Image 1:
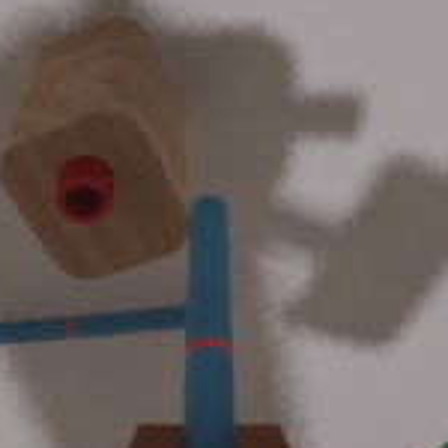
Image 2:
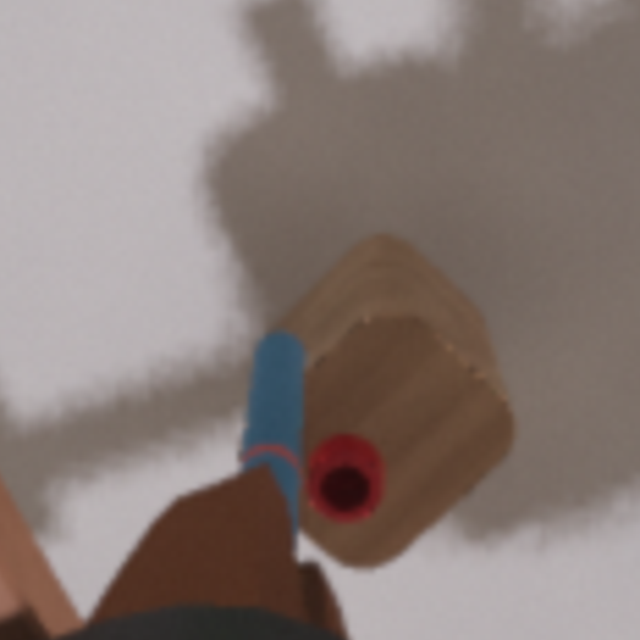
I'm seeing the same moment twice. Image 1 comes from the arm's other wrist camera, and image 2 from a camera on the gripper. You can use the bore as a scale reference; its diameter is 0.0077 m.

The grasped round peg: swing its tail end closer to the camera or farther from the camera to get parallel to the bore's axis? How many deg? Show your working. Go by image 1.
If it were straight, the grasped round peg would be seen about 36° from end-on
It's seen about 36° from end-on
Its tail end leans 36 - 36 = 0°
Answer: 0 degrees
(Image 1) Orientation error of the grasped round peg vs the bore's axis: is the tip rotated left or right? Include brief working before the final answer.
Tip at [209, 207]
50 mm back along its center line: [209, 411]
If it were straight, that would be at [229, 413]
The difference has a component of 20.5 px left
At about 6.99 px/mm, that's 20.5 / 6.99 = 2.9 mm
Its tail end leans asin(2.9 / 50) = 3° that way, so its tip points right
Answer: right
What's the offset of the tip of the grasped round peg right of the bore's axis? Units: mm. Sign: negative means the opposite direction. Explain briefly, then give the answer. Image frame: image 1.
Tip at [209, 207], bore at [83, 201]
Gap along the axis ≈ 2.7 mm
Pushed straight in, it lands at [208, 199]
Its miss has a component of 125.0 px right
Scale that way ≈ 5.13 px/mm
Offset = 125.0 / 5.13 = 24.4 mm
Answer: 24.4
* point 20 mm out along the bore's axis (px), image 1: [75, 268]
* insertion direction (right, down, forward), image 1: [-0.06, -0.56, 0.83]
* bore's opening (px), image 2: [345, 488]
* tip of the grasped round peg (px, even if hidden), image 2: [280, 353]
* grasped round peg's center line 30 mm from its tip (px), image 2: [272, 441]
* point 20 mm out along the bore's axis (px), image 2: [345, 547]
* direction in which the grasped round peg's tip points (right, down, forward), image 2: [-0.02, -0.25, 0.97]
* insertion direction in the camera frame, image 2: [-0.01, -0.20, 0.98]
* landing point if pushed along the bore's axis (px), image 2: [281, 347]
